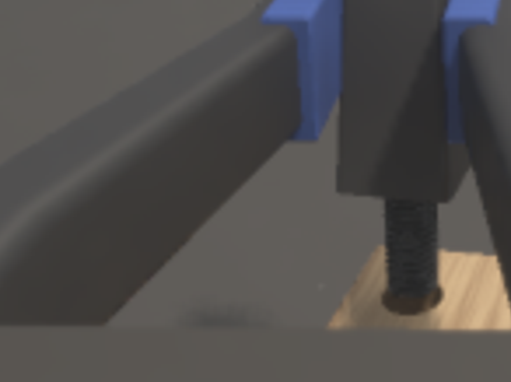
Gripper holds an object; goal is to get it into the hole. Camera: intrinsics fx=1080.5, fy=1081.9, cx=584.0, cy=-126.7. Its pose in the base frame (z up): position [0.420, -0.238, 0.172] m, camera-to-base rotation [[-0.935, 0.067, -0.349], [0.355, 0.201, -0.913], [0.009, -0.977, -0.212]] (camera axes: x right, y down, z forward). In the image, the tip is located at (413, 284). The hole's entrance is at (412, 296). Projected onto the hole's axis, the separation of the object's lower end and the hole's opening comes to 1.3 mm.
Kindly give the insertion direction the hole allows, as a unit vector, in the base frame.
[0.00, 0.00, -1.00]
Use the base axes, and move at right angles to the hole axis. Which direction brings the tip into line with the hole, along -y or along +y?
+y
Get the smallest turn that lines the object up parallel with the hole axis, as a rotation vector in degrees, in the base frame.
[0, 0, 0]
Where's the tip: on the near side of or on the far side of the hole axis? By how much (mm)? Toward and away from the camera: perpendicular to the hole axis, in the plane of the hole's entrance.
far side, 1.8 mm
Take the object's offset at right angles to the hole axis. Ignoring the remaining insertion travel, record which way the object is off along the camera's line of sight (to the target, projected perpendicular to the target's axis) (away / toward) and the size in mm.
Away, 1.8 mm
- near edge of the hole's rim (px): (413, 315)
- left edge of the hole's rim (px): (381, 299)
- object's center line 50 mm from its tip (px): (406, 31)
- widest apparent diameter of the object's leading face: 52 px
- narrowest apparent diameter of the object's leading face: 29 px
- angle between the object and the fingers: 92.4°
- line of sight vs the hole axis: 56.8°
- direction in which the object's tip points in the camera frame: [-0.01, 0.98, 0.21]
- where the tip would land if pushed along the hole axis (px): (413, 290)
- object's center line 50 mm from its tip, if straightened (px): (406, 31)
